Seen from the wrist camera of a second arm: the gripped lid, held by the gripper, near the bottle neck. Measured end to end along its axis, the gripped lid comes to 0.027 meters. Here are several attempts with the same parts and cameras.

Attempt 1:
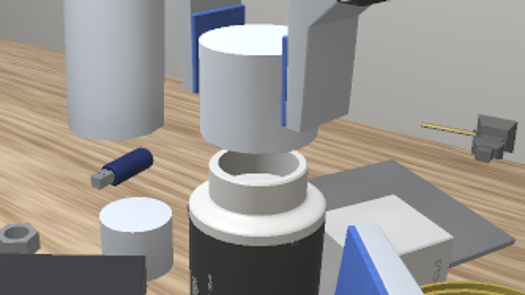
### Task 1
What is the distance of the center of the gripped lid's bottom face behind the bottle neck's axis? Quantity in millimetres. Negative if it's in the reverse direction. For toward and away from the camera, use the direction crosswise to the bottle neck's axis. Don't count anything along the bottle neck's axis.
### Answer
0.0

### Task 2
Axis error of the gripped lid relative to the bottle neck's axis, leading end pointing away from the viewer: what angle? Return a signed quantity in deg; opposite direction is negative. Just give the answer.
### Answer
0
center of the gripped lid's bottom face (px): (259, 130)
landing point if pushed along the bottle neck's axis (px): (258, 161)

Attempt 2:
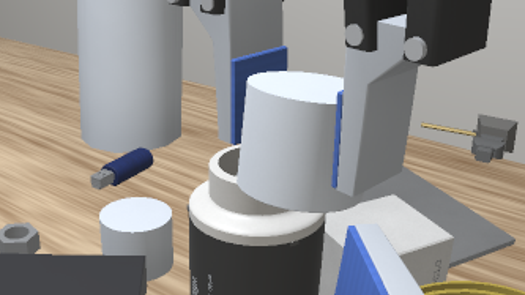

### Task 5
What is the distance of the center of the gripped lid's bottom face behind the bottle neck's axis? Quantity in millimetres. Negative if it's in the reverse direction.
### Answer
-20.8

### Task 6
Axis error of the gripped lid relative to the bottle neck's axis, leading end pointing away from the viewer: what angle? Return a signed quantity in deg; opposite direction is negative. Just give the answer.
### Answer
-6
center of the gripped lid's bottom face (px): (300, 187)
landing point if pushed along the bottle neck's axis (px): (299, 196)

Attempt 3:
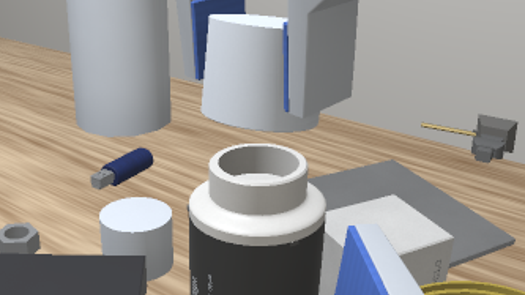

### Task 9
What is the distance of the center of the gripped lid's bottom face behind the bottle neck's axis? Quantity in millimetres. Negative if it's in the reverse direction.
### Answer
0.1

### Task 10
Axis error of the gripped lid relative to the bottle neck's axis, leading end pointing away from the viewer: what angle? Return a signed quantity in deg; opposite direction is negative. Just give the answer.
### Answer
-8
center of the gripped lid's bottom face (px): (259, 116)
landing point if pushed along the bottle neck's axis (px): (258, 161)

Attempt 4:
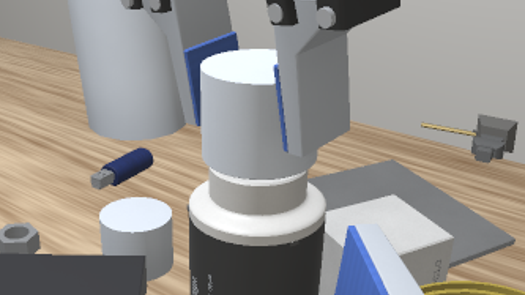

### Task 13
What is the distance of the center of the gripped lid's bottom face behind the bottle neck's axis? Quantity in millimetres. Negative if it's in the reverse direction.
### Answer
0.2

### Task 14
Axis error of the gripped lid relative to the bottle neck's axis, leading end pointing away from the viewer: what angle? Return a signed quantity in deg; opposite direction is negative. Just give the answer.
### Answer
0
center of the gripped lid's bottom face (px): (259, 154)
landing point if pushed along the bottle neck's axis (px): (259, 161)

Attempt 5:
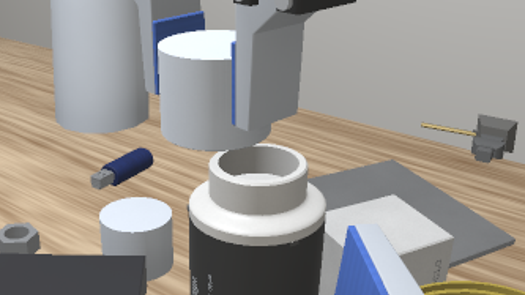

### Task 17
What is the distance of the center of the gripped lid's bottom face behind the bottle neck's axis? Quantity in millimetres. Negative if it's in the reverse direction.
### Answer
12.7

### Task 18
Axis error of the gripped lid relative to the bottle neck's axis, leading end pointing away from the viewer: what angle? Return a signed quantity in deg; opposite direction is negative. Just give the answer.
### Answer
0
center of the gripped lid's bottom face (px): (216, 129)
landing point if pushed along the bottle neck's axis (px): (216, 144)

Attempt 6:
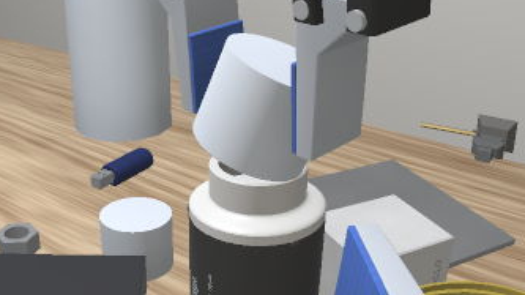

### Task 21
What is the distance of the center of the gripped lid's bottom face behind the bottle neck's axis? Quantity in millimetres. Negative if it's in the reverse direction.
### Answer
-4.5

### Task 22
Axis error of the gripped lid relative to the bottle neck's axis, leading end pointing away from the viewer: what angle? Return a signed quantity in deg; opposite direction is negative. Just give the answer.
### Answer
3
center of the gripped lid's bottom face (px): (248, 146)
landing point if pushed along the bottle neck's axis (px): (247, 168)

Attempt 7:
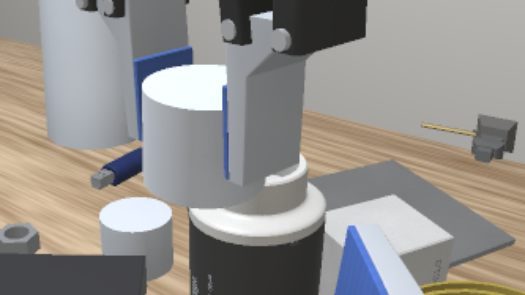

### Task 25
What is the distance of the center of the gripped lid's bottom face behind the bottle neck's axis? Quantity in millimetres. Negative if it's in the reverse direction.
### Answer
-13.0

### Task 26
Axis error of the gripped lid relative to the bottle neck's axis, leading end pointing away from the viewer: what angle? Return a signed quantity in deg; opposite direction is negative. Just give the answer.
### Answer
2
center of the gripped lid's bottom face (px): (204, 178)
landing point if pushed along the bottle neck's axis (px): (204, 181)

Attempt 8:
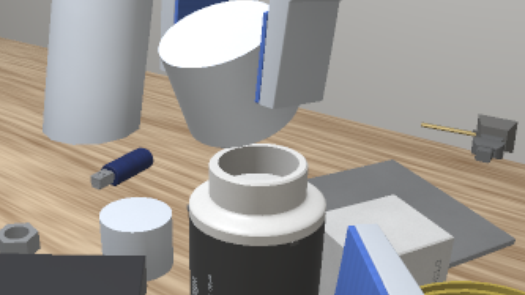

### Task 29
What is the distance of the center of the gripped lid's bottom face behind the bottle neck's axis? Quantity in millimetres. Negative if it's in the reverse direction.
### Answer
4.7

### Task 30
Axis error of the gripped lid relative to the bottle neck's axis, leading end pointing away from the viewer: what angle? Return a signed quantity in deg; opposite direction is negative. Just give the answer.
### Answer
16
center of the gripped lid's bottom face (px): (243, 110)
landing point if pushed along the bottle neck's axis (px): (243, 155)
